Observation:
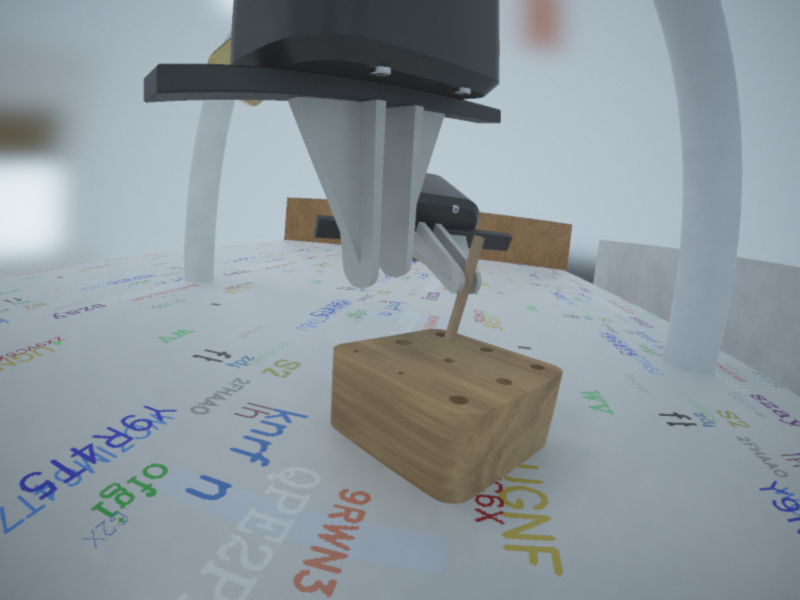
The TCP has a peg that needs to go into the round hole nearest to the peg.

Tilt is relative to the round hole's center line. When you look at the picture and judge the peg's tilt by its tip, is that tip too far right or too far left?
The tip is too far left.
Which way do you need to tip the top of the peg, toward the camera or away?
toward
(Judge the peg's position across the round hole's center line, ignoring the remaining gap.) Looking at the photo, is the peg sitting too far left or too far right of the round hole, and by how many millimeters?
Too far left, 1.3 mm
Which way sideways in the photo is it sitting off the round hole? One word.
left
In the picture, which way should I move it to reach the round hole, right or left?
right
